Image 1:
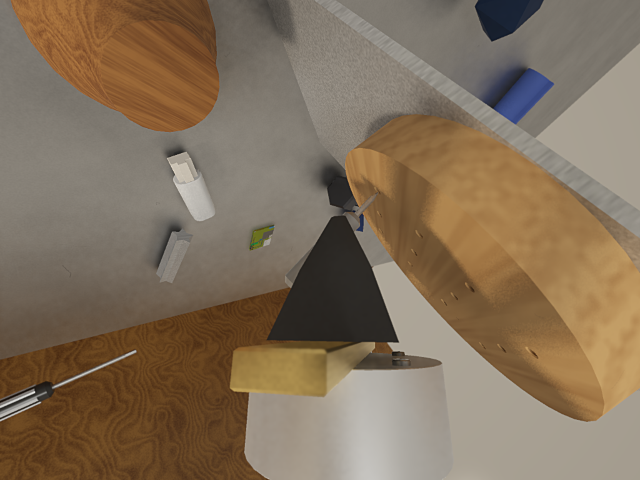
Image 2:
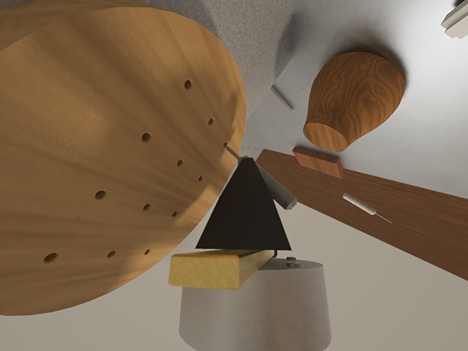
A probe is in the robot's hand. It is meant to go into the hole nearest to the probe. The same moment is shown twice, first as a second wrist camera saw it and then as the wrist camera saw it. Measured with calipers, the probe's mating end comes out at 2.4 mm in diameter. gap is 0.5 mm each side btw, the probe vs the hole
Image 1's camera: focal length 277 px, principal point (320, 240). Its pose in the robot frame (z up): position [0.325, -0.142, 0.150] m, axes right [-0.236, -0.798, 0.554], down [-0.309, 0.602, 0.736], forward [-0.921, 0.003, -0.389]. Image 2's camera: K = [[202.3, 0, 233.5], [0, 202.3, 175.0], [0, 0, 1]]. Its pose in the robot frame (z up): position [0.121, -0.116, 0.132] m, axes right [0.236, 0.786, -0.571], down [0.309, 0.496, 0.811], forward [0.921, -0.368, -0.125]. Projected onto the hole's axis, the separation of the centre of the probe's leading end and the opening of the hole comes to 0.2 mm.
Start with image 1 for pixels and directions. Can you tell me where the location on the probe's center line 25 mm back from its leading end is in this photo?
(335, 237)

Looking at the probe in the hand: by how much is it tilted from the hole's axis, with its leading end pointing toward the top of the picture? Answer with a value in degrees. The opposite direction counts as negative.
9

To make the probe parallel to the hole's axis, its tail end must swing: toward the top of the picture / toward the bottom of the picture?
up

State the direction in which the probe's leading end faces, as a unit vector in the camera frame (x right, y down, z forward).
[0.69, -0.72, 0.08]

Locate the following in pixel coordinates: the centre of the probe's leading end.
(378, 192)

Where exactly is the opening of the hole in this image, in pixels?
(377, 190)

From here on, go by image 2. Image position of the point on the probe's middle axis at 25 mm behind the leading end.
(255, 172)

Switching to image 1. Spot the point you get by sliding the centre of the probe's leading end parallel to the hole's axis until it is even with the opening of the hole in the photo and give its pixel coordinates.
(378, 192)

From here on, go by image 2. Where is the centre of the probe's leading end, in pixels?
(224, 145)

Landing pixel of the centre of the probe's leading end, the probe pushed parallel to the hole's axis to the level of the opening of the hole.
(224, 145)

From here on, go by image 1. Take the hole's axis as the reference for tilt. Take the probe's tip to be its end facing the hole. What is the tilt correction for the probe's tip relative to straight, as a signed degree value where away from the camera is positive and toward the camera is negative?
-5°

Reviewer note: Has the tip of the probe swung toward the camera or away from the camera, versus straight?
The tip has swung 5° away from the camera.

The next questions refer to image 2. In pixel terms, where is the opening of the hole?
(225, 144)

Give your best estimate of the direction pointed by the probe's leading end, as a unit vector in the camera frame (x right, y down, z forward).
[-0.67, -0.64, 0.38]

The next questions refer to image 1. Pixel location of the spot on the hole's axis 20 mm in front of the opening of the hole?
(337, 220)

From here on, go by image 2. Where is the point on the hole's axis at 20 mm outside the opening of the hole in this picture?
(253, 160)

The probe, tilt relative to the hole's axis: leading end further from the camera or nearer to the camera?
further

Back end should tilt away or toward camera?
away
